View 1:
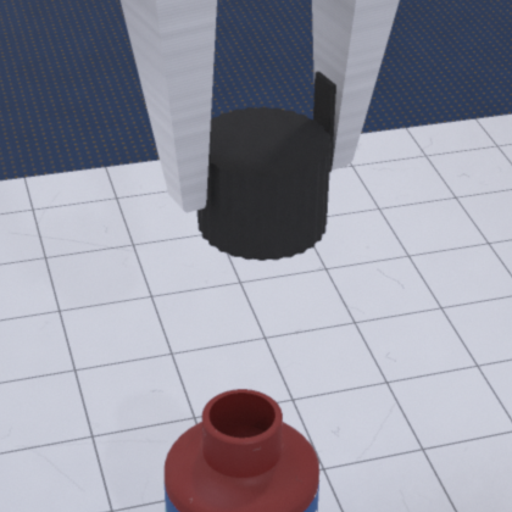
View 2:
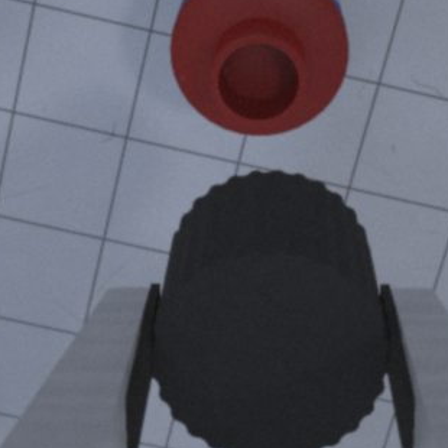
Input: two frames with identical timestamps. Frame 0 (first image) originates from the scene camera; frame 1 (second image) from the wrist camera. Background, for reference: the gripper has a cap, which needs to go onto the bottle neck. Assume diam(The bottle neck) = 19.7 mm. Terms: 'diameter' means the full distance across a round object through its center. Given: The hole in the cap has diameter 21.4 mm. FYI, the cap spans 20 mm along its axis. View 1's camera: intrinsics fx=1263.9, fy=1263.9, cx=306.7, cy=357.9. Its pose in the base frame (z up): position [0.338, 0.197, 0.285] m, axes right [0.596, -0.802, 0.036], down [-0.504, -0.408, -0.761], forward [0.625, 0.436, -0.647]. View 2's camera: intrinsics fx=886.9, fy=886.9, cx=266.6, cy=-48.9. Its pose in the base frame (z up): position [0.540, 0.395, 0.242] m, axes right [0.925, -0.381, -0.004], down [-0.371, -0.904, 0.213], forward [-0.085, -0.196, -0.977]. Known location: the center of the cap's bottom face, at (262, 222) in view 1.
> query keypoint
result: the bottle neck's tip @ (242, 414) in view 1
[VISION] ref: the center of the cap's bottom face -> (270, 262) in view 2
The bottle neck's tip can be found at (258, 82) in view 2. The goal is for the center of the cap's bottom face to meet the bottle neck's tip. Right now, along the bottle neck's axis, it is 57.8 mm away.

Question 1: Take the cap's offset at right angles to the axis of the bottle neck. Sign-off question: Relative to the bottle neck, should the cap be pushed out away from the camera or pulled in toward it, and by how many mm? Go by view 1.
Out away from the camera, 2.4 mm

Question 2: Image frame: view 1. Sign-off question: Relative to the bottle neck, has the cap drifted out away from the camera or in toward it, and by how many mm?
In toward the camera, 2.4 mm

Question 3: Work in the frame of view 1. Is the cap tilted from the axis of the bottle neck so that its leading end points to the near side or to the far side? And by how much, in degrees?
0.0 degrees
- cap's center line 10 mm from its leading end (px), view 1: (262, 182)
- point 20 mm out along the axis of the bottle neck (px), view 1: (242, 351)
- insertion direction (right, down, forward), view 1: [-0.04, 0.76, 0.65]
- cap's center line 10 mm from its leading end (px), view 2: (270, 306)
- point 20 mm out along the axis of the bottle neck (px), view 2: (256, 122)
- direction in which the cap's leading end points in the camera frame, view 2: [0.00, -0.21, 0.98]
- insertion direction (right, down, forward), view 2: [0.00, -0.21, 0.98]
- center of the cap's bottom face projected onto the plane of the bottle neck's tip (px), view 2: (270, 101)
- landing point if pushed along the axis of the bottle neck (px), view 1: (259, 421)
